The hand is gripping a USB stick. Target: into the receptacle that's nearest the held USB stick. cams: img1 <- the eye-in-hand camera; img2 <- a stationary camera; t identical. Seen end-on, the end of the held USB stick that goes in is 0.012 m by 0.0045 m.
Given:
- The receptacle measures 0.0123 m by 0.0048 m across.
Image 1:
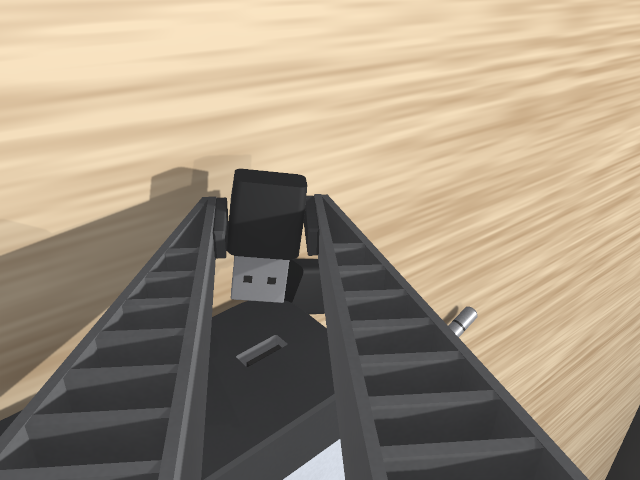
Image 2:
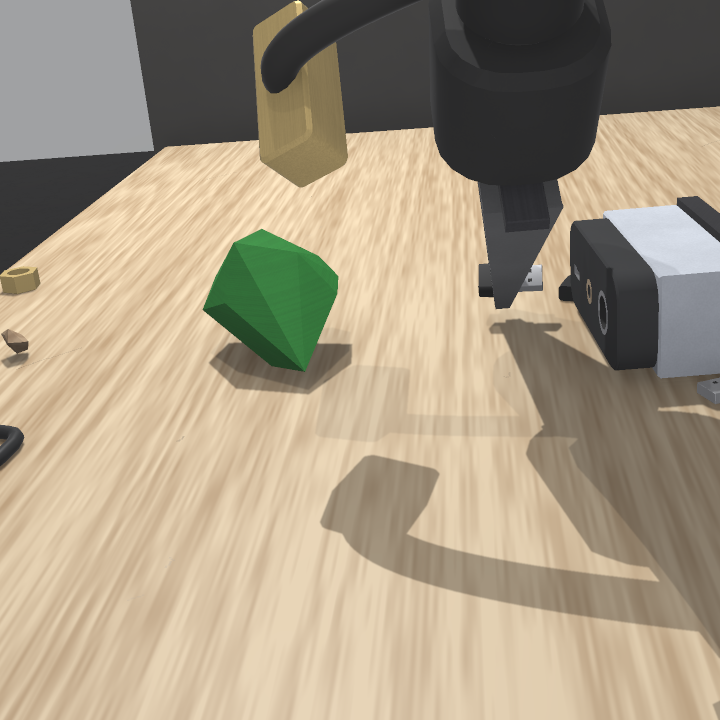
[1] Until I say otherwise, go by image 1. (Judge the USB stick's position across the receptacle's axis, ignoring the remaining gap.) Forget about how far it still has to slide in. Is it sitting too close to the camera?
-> No
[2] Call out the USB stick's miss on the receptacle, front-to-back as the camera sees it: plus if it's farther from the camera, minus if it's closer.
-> +0.9 mm
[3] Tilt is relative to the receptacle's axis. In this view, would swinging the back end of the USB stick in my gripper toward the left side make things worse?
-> No
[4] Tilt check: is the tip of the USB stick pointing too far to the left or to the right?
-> left
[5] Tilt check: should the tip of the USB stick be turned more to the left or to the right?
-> right
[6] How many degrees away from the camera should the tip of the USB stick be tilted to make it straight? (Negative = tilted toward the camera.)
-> 7°
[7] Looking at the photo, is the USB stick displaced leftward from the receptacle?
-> Yes
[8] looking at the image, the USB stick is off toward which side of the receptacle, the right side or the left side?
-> the left side
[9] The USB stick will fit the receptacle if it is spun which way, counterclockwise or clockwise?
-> counterclockwise
